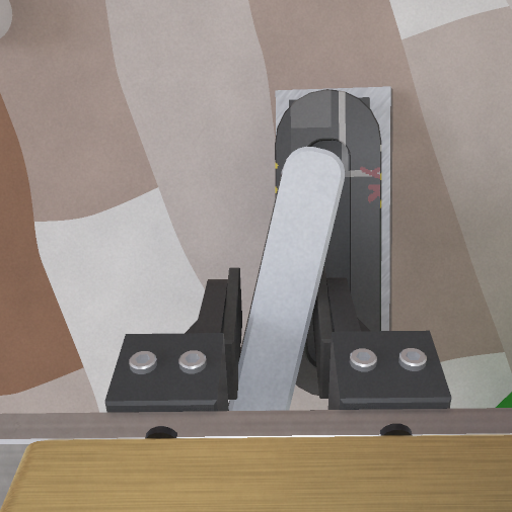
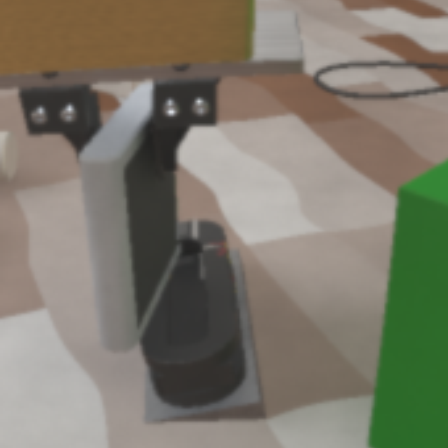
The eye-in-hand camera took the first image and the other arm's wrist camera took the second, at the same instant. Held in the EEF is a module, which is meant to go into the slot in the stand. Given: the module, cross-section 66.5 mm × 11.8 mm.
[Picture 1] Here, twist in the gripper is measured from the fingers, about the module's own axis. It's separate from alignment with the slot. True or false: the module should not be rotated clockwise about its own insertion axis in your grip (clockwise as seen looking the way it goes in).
True
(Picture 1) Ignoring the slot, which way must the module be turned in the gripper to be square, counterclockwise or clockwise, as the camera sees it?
It must be turned counterclockwise in the gripper.
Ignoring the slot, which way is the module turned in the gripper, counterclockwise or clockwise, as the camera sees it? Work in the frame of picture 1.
It's turned clockwise in the gripper.
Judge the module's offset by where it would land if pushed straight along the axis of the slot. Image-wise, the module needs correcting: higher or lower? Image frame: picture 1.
Higher
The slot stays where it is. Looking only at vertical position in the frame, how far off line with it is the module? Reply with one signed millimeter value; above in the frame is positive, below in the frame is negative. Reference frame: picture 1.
-4 mm
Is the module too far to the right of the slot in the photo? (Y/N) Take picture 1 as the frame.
N
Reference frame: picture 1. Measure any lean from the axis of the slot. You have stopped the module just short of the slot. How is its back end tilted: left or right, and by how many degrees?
Right, 10°
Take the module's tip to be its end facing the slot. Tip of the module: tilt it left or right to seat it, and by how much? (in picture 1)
Right by 10°
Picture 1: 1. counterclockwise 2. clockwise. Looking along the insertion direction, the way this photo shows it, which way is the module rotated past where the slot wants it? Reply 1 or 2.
2
